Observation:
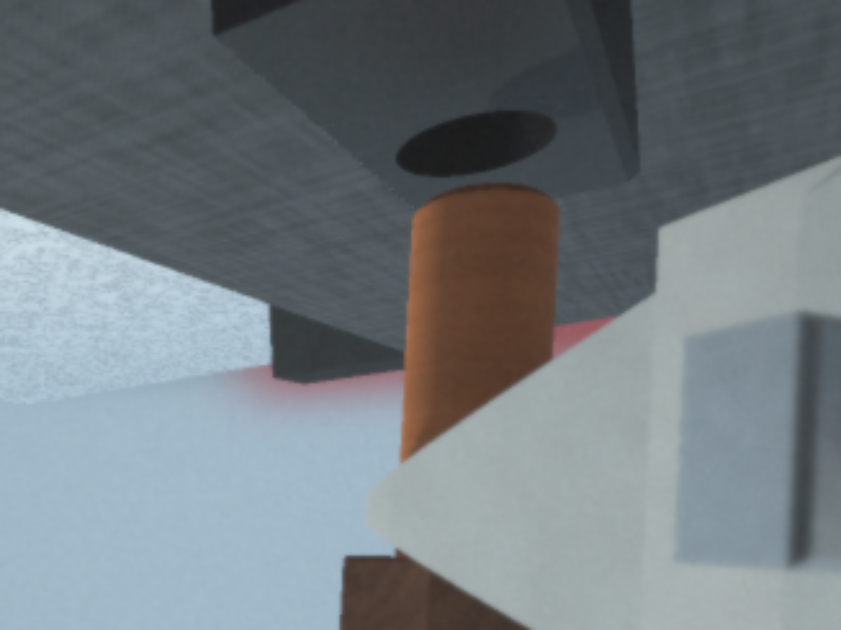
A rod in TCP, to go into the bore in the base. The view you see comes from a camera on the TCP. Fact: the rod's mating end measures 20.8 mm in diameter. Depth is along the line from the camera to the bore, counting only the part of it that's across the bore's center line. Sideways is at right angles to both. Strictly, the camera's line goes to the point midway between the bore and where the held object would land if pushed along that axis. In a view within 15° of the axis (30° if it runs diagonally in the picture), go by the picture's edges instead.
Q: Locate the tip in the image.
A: (484, 206)
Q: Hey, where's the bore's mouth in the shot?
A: (474, 146)
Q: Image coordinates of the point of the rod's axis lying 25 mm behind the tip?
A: (476, 372)
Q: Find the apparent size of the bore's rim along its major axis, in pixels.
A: 164 px
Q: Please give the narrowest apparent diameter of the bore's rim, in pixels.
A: 58 px
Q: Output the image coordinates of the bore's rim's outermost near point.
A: (472, 114)
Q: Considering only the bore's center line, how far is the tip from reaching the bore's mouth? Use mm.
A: 12.7 mm
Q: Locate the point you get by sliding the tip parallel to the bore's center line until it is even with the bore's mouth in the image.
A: (480, 121)
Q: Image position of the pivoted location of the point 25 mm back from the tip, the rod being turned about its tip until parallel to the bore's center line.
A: (494, 373)
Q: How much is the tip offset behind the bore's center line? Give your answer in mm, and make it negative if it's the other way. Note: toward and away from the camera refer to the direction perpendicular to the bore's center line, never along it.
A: -9.2
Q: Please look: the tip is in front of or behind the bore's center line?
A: In front
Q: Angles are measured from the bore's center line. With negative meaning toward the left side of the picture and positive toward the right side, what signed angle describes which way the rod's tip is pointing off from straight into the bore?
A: +6°
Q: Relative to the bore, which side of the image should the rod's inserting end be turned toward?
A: Left
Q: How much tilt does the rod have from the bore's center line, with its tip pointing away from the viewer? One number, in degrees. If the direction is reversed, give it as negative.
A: 3
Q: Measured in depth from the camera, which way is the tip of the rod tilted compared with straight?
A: Away from the camera
